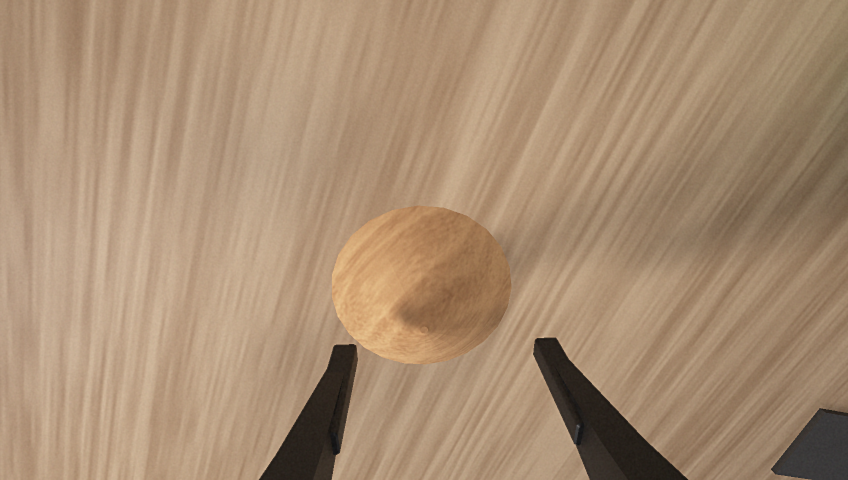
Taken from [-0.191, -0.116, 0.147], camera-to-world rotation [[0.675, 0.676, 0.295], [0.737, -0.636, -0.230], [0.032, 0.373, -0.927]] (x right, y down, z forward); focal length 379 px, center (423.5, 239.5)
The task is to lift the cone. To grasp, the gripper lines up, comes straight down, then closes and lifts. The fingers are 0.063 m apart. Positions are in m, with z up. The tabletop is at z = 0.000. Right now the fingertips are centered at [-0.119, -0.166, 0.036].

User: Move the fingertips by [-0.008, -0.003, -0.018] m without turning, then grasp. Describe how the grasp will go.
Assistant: It slips out of the fingers as they lift.

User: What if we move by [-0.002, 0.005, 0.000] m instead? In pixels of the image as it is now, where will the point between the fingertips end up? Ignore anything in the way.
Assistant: [453, 338]

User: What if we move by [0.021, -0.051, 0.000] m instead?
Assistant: [385, 452]

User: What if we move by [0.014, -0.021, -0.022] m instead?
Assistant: [426, 363]

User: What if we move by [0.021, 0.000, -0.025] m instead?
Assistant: [472, 340]
